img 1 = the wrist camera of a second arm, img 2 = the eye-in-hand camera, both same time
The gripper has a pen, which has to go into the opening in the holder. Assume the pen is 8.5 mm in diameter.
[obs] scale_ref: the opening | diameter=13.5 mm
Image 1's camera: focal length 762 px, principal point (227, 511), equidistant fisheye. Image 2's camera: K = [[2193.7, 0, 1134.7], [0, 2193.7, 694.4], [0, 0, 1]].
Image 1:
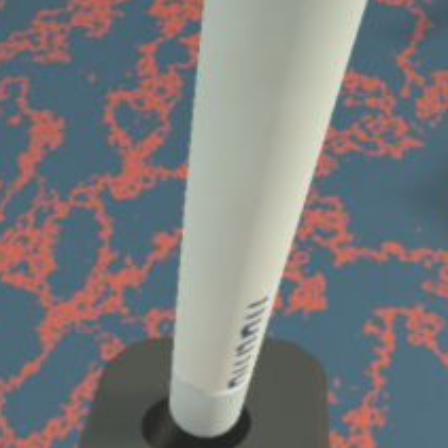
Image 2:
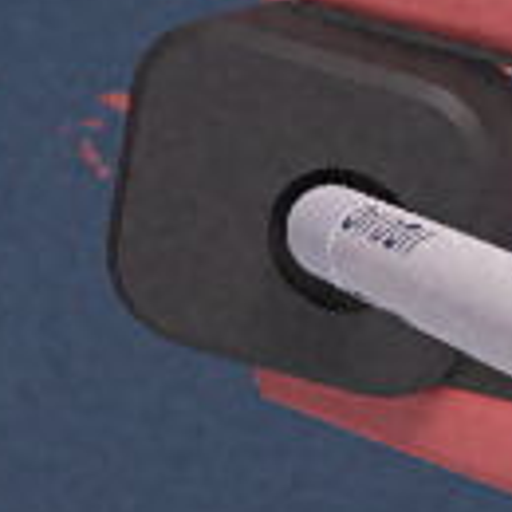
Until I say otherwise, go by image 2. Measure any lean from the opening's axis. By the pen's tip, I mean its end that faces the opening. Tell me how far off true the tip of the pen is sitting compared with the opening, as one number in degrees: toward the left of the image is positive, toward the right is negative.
30°
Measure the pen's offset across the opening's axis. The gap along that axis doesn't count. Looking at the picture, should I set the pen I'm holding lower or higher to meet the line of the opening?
lower
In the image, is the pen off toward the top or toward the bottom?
Top
